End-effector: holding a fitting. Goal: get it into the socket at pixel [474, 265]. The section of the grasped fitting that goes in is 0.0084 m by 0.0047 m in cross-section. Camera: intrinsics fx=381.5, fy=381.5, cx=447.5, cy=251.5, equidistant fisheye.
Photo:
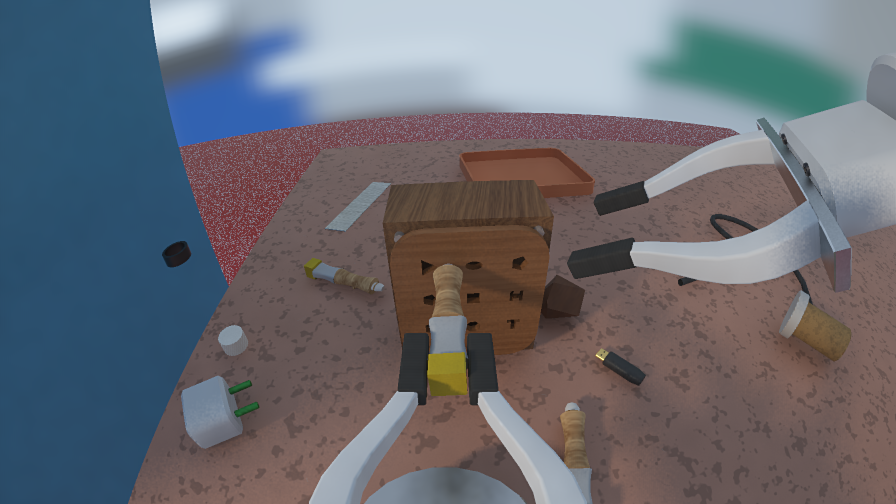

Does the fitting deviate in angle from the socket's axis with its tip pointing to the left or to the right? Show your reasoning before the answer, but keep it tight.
Tip at (447, 266)
50 mm back along its center line: (447, 335)
If it were straight, that would be at (452, 340)
The difference has a component of 3.5 px to the left
At about 2.5 px/mm, that's 3.5 / 2.5 = 1.4 mm
Its back end leans asin(1.4 / 50) = 2° that way, so its tip points to the right
So: Right

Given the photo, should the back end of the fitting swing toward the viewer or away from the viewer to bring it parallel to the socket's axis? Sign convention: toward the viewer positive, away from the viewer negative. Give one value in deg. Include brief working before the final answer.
If it were straight, the fitting would be seen about 37° from end-on
It's seen about 34° from end-on
Its back end leans 37 - 34 = 3° toward the viewer, so its tip points away from the viewer
So: -3

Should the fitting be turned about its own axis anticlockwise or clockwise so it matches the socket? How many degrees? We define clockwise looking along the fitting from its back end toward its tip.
3° clockwise

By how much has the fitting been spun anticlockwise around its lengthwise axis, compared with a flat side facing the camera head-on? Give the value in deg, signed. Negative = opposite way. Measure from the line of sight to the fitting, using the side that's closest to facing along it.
4

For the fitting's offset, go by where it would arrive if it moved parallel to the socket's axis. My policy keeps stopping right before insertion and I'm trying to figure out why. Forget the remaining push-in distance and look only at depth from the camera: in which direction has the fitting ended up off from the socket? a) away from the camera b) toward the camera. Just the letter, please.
b

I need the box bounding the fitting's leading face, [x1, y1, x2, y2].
[442, 263, 453, 268]

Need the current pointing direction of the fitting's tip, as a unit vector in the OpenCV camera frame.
[0.00, -0.52, 0.85]

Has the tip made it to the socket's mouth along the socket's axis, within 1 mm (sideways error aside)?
Yes

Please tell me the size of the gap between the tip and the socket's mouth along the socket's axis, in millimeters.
0.3

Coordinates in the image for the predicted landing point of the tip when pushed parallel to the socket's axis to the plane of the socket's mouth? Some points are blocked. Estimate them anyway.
(447, 265)
